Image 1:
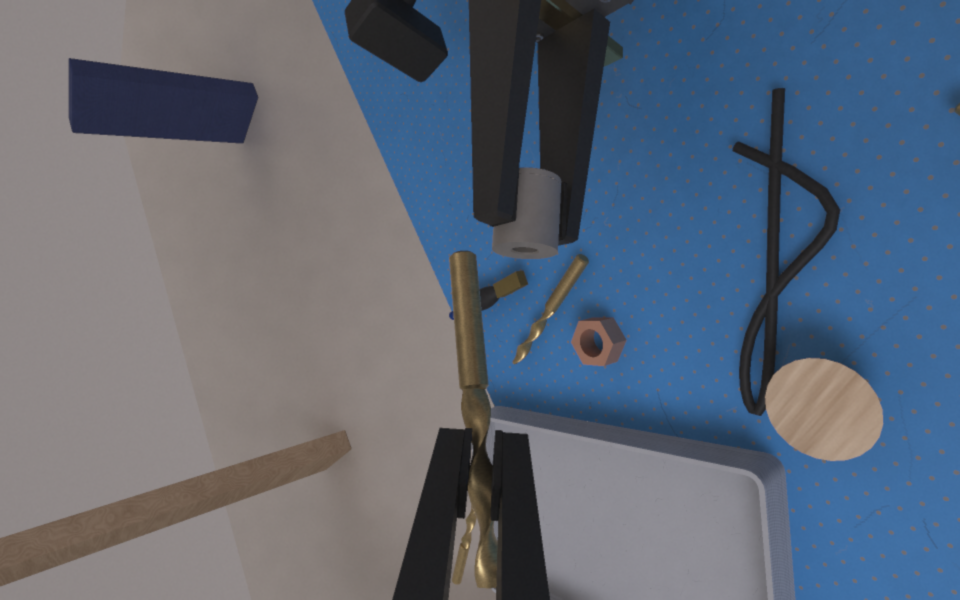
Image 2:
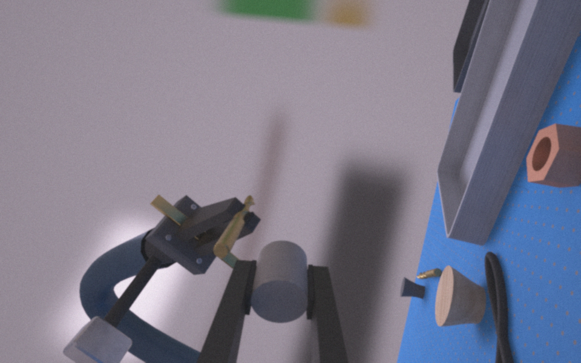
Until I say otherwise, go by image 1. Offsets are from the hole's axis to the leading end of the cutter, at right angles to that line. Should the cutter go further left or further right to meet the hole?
right

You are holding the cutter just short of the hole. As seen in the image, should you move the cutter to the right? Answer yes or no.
Yes

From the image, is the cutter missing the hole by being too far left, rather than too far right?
Yes

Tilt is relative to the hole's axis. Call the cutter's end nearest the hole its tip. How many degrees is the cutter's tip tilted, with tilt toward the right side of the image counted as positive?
-9°

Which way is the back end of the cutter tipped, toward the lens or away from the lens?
Toward the lens

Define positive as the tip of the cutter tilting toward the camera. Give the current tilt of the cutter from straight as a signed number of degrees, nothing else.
-8

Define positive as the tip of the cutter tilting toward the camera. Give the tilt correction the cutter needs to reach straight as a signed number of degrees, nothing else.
8

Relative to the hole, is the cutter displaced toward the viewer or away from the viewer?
Toward the viewer

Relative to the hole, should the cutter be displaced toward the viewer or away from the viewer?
Away from the viewer
